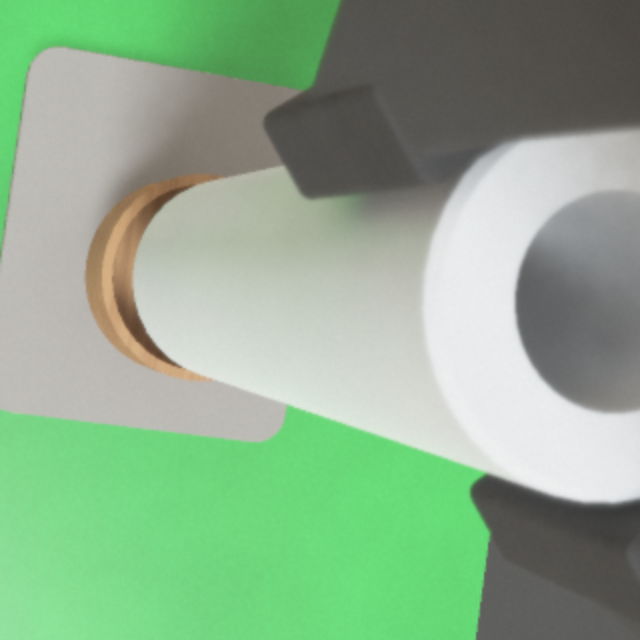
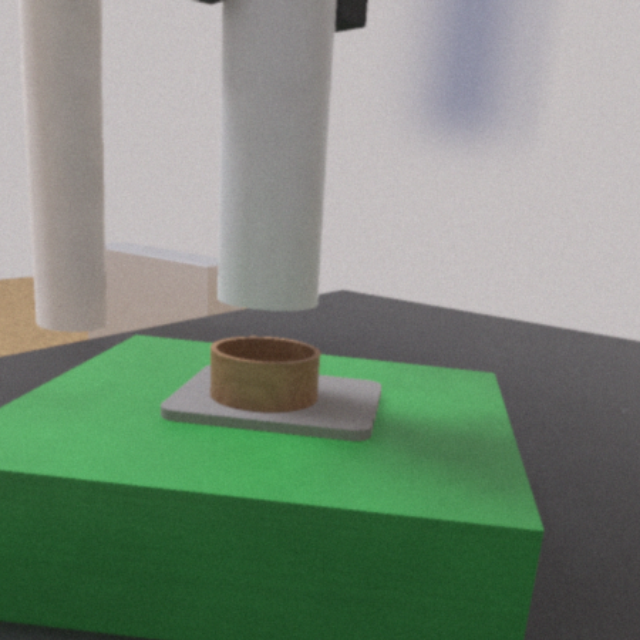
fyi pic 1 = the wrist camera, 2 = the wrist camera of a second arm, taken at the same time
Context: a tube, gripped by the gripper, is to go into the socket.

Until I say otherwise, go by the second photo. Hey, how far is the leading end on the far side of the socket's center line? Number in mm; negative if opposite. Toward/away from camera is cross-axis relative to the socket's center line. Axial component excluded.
0
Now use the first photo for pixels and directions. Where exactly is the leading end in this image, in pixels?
[230, 279]
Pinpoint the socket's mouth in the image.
[203, 277]
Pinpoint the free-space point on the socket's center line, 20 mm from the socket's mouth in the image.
[236, 279]
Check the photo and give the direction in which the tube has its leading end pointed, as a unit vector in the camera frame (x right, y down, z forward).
[-0.20, 0.00, 0.98]
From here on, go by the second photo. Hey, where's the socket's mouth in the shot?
[266, 349]
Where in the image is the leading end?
[268, 300]
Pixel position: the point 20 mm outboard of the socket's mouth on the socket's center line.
[268, 291]
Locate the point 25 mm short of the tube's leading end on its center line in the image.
[271, 224]
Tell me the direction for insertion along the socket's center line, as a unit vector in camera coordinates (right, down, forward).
[-0.09, 0.94, 0.33]
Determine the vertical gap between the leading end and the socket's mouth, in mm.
17 mm
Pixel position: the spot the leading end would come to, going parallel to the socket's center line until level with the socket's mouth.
[266, 349]
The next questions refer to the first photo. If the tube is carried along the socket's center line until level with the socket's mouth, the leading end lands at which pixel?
[203, 277]
